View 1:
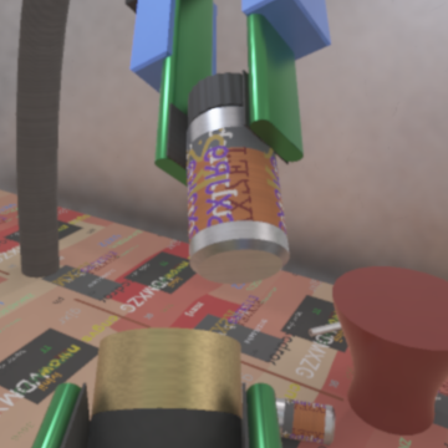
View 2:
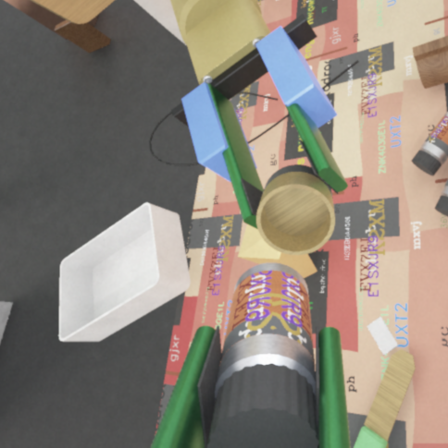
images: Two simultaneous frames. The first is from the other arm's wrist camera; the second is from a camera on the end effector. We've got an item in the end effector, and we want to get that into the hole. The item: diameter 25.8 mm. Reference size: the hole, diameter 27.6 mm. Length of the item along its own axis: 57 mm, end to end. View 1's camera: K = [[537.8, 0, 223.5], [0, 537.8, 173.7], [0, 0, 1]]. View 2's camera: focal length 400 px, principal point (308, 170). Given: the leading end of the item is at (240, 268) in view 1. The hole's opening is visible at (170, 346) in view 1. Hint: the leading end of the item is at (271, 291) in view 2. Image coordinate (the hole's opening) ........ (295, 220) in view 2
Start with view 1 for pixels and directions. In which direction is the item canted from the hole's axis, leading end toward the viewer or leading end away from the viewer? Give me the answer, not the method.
toward
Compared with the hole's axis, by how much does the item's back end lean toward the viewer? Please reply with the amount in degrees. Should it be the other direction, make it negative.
-2.2
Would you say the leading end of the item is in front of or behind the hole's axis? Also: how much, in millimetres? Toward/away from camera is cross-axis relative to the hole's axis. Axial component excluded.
behind, 8.9 mm
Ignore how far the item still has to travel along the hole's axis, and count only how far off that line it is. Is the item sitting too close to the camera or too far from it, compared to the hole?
Too far
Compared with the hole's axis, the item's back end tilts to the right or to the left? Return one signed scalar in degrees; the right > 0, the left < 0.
-3.2
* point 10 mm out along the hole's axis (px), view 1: (173, 302)
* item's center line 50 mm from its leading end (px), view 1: (228, 116)
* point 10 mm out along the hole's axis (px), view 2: (294, 233)
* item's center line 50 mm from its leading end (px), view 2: (264, 420)
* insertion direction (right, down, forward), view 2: [0.01, -0.33, 0.94]
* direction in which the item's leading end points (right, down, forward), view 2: [-0.06, -0.33, 0.94]
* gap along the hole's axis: 22.0 mm
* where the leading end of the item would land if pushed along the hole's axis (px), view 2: (276, 257)
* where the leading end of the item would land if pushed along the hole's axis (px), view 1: (241, 356)
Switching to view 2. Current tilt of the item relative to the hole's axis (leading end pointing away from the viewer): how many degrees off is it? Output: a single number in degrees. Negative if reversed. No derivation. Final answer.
0.6
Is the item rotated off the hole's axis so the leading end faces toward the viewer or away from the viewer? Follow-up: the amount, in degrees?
away, 0.6 deg
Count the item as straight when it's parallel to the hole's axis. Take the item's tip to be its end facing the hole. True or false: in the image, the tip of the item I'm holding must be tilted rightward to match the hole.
True
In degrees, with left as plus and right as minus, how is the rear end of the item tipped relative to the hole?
-3.9°
